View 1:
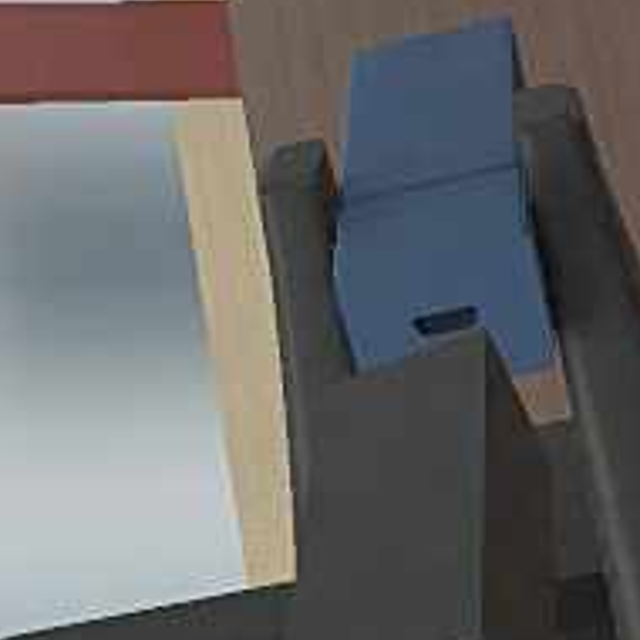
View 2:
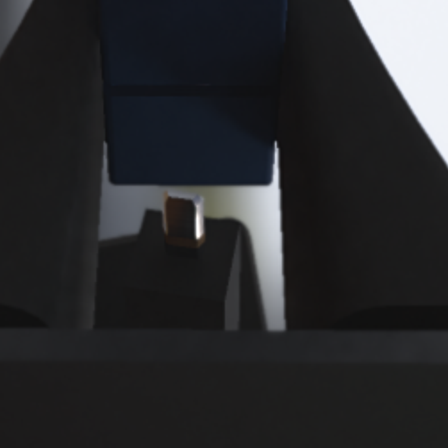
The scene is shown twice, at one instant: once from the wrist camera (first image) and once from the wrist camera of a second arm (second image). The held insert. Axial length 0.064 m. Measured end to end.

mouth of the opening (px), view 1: (446, 322)
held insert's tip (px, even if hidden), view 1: (441, 350)
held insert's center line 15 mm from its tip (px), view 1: (435, 475)
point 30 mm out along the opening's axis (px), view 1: (449, 567)
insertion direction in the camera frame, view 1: [0.01, -0.63, 0.78]
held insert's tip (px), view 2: (181, 194)
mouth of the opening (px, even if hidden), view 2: (190, 138)
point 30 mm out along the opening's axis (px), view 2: (188, 335)
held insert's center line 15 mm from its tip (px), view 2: (184, 283)
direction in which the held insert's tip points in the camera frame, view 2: [-0.01, -0.77, -0.63]
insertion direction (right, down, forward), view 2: [0.02, -0.79, -0.62]
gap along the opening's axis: 13.9 mm
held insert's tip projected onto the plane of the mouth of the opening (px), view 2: (181, 94)
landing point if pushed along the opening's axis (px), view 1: (441, 250)
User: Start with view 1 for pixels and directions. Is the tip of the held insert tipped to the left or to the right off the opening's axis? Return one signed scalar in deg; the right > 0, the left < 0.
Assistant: +2
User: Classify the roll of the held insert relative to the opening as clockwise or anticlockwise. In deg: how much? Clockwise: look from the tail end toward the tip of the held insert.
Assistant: 10° anticlockwise
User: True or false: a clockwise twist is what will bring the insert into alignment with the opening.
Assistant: True
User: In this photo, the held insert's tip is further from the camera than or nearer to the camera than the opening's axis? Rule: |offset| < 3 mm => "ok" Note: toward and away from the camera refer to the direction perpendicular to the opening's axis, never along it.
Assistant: nearer
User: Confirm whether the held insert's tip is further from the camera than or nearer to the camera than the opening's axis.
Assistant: nearer
